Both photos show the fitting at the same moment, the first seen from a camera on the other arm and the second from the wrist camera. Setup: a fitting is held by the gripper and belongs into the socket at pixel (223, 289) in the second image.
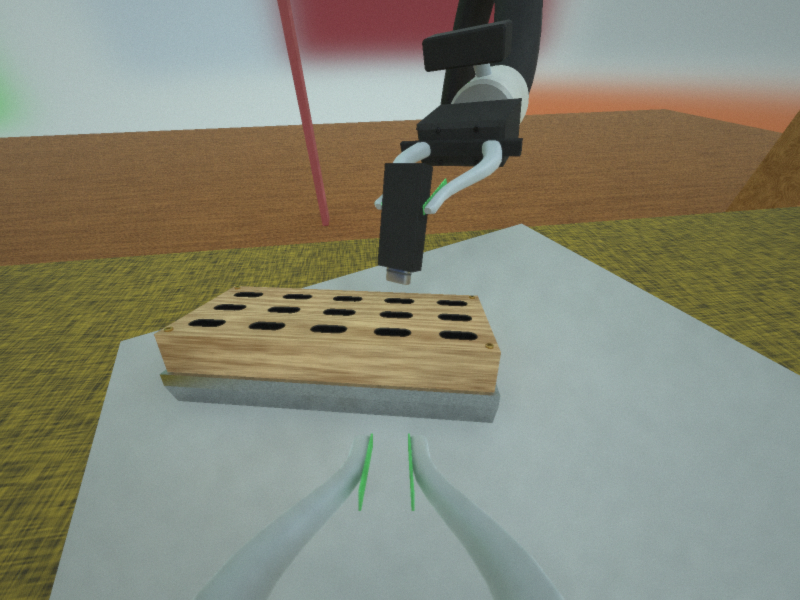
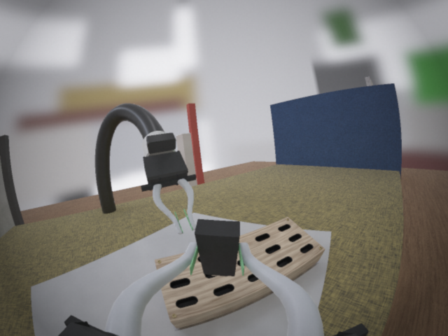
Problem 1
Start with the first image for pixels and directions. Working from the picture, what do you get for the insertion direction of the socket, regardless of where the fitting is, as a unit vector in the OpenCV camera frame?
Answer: [-0.01, 0.92, 0.39]
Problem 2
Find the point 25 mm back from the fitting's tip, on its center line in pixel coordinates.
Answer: (401, 247)
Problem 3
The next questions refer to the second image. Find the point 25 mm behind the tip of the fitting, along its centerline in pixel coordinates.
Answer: (219, 263)
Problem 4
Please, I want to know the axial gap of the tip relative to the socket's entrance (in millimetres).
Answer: 19.7
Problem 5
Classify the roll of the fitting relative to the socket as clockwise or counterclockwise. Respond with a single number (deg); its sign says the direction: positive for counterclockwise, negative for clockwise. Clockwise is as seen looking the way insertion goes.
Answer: -29
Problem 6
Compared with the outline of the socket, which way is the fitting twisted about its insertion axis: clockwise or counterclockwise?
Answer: It's twisted clockwise.
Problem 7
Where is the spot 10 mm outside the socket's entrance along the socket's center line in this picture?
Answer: (224, 285)
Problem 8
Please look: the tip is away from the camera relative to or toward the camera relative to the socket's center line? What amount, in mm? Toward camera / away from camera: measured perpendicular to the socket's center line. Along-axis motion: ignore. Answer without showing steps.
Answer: 10.0 mm away
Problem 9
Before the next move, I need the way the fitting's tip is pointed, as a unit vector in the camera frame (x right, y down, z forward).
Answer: [0.00, 0.84, 0.54]
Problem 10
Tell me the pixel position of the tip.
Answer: (219, 273)
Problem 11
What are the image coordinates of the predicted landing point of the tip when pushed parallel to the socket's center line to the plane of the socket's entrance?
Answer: (219, 282)
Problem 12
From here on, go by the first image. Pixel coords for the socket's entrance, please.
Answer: (399, 300)
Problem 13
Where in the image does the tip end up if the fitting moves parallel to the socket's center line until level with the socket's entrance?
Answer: (397, 306)
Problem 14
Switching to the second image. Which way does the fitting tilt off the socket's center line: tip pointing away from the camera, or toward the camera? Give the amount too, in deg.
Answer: 8 degrees away
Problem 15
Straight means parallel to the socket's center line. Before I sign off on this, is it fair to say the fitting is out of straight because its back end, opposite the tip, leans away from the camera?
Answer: No
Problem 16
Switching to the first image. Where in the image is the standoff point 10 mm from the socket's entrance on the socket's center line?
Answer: (399, 289)
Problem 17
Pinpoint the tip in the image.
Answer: (397, 282)
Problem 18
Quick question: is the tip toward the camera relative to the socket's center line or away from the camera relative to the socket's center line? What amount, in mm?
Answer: 10.9 mm toward
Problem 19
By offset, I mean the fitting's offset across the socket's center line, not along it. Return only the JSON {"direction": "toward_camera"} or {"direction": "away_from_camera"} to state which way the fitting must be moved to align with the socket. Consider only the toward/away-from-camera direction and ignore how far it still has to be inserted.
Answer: {"direction": "away_from_camera"}
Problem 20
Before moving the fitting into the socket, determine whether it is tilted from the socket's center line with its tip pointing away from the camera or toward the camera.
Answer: Toward
